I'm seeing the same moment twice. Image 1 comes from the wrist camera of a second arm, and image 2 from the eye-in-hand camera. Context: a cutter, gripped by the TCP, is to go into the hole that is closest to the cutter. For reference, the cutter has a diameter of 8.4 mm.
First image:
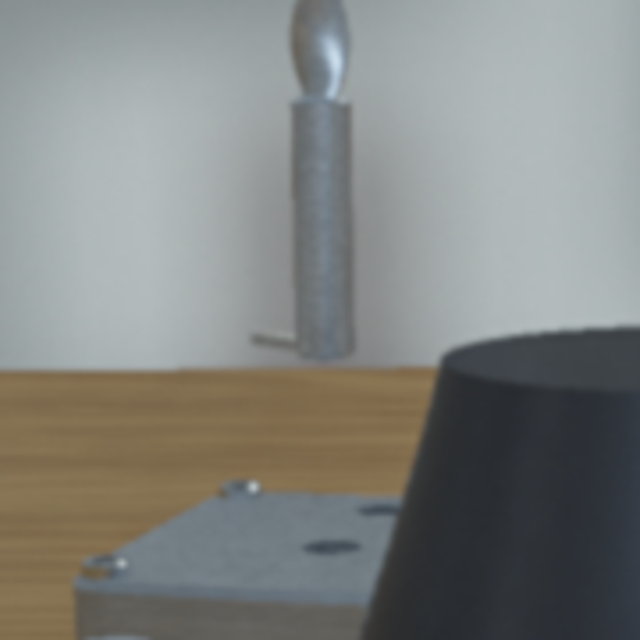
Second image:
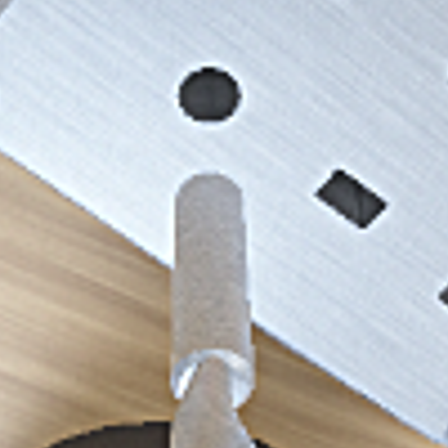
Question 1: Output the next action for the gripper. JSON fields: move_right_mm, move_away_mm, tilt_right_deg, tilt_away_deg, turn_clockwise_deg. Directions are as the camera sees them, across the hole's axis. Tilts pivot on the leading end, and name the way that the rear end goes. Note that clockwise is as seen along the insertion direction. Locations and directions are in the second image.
{"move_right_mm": 0.0, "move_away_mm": 0.2, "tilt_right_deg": 0, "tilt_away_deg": 0, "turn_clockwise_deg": 0}
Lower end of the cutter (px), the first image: (325, 356)
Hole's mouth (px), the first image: (330, 547)
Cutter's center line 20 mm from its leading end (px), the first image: (322, 215)
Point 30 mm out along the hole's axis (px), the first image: (325, 339)
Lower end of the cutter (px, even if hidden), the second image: (209, 198)
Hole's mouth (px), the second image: (209, 95)
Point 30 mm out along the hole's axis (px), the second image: (209, 209)
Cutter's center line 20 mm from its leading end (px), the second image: (210, 293)
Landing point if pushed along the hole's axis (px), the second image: (209, 94)
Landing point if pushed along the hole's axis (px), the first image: (330, 547)
